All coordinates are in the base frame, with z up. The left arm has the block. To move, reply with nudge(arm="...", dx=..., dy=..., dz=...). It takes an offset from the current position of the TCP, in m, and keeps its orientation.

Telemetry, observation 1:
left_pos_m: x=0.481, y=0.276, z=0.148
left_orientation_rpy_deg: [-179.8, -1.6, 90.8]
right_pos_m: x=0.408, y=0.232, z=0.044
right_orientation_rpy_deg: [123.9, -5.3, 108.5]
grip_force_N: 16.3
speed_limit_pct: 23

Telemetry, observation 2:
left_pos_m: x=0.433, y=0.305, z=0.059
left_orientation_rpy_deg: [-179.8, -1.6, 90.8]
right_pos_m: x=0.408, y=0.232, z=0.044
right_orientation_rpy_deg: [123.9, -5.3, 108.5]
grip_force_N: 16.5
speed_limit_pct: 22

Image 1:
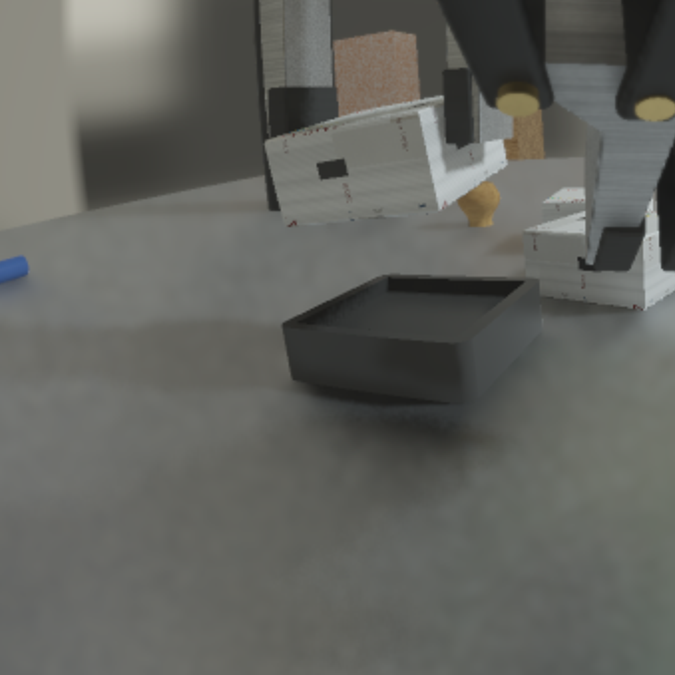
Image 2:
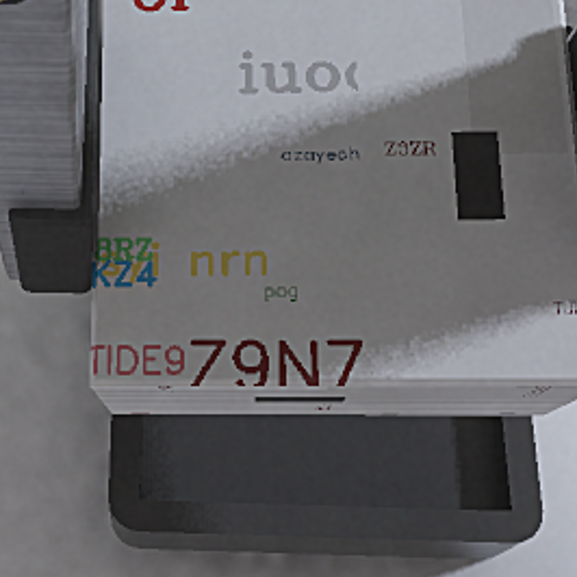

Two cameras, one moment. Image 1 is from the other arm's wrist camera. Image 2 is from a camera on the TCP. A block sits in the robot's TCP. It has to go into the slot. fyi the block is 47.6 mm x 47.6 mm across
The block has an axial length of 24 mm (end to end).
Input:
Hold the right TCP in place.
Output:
nudge(arm="right", dx=0.000, dy=0.000, dz=0.000)

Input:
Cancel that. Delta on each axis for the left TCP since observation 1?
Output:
x=-0.048, y=0.029, z=-0.089
